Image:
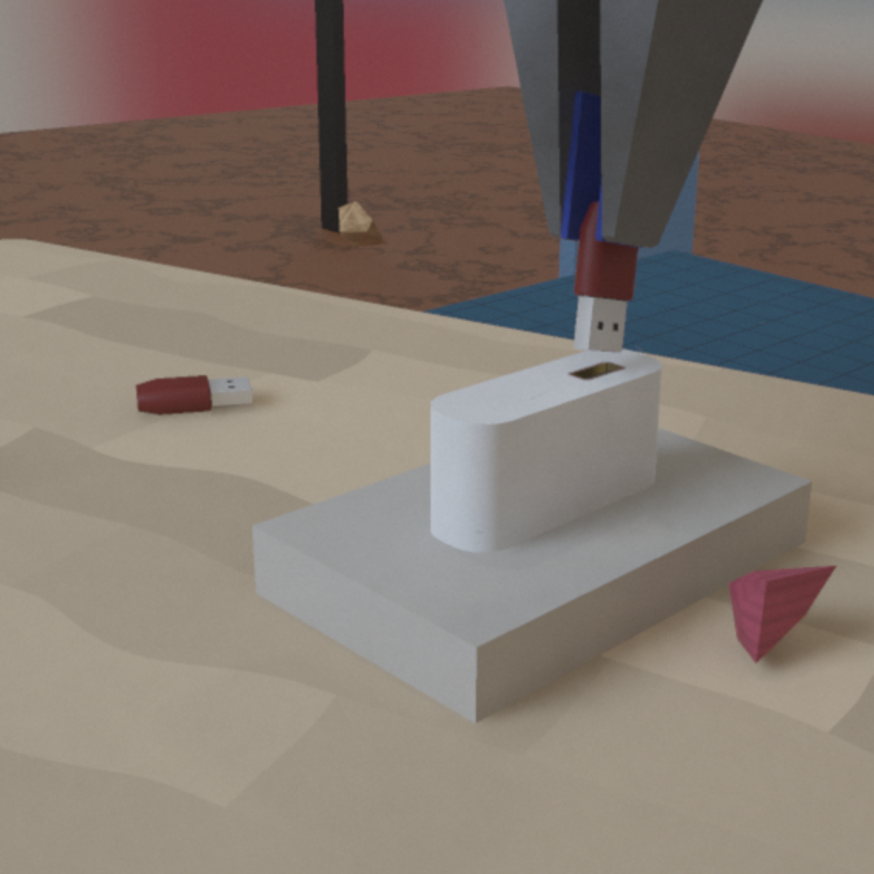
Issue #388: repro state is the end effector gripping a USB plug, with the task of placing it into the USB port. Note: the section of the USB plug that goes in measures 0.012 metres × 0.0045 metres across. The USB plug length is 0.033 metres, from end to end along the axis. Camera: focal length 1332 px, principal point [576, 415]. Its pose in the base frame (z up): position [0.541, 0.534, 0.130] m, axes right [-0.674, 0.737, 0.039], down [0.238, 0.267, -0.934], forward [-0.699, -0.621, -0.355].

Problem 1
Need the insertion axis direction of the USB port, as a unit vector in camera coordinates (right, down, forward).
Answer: [-0.04, 0.93, 0.35]
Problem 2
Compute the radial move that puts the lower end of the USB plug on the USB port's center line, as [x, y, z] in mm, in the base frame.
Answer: [0.0, 0.0, 0.0]
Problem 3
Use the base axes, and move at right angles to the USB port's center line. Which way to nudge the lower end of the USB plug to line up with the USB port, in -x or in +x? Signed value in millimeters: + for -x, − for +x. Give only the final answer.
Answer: 0.0
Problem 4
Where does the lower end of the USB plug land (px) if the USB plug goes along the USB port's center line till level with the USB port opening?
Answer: [596, 370]
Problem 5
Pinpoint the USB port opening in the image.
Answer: [596, 370]
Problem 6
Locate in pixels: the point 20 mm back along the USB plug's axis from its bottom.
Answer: [607, 262]
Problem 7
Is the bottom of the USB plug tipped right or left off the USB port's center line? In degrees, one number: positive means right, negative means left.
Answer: -3
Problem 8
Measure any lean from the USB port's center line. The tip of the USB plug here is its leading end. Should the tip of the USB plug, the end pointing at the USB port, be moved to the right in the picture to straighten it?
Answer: Yes
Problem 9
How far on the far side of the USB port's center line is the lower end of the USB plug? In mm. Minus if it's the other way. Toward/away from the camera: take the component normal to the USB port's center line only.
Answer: 0.0
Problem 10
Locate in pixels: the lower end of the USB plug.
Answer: [597, 350]
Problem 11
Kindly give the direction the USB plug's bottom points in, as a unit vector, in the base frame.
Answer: [0.25, 0.14, -0.96]
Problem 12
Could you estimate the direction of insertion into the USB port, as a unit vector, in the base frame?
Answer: [0.00, 0.00, -1.00]
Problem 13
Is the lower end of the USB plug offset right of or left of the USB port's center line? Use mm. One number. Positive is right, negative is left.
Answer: 0.0
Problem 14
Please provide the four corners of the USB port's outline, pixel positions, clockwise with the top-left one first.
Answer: [570, 374], [606, 362], [622, 367], [586, 379]
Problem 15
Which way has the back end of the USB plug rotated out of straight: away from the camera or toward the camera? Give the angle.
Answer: Away from the camera, 16°
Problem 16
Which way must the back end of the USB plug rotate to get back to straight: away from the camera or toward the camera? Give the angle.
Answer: Toward the camera, 16°
